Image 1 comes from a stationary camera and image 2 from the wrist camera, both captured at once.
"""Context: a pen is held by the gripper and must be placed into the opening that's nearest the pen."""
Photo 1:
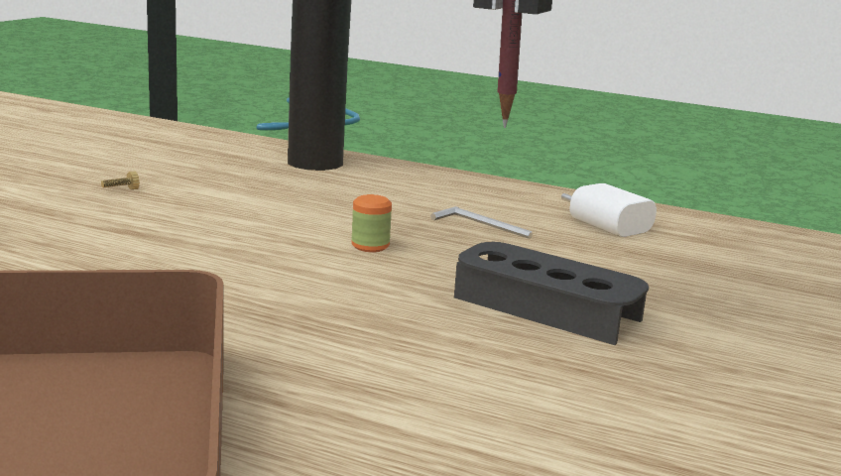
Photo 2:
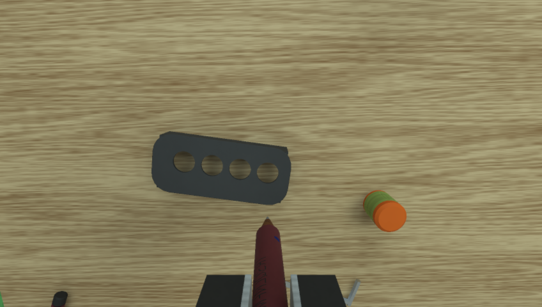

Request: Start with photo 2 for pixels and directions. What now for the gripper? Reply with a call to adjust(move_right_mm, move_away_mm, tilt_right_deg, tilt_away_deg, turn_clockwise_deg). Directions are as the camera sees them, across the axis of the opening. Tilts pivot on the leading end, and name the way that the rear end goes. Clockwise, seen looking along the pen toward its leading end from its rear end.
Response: adjust(-0.8, -1.9, -1, 1, 0)
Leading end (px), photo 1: (504, 127)
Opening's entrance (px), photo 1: (492, 256)
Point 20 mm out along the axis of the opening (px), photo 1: (496, 219)
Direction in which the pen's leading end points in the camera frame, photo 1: [-0.04, 0.94, 0.33]
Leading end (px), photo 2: (267, 217)
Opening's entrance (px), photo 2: (267, 173)
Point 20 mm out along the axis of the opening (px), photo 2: (267, 182)
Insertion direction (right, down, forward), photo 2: [0.00, -0.21, 0.98]
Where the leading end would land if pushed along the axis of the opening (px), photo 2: (268, 175)
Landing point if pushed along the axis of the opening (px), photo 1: (492, 254)

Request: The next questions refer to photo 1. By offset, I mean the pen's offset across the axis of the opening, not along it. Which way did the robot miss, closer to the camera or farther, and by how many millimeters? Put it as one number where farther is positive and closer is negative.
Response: +2 mm

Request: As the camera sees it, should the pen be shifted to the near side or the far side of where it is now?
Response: the near side
